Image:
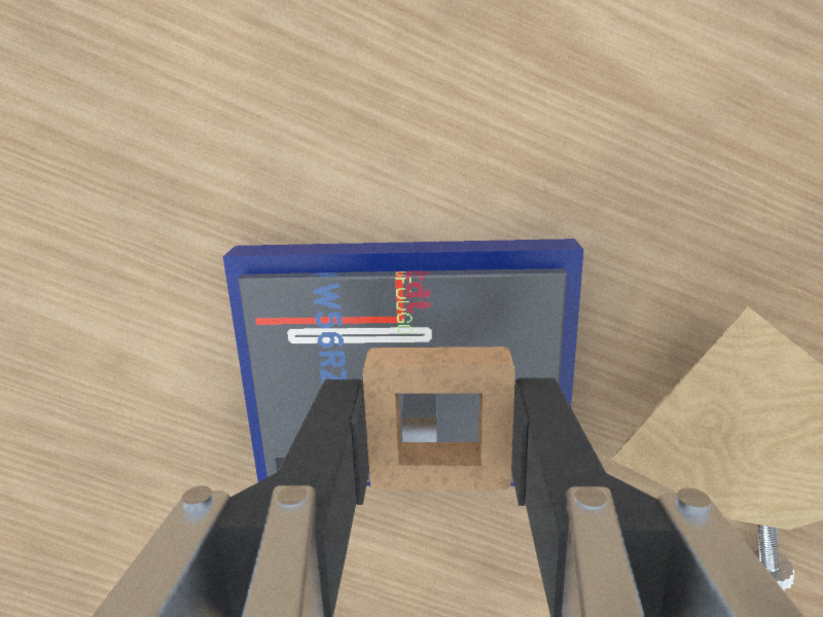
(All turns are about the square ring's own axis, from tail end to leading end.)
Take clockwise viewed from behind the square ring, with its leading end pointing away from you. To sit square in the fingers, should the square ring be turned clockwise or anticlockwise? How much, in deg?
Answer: 0 degrees
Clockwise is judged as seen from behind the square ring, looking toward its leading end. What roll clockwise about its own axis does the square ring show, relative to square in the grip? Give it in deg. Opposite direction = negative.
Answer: 0
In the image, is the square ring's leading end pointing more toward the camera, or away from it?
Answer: away
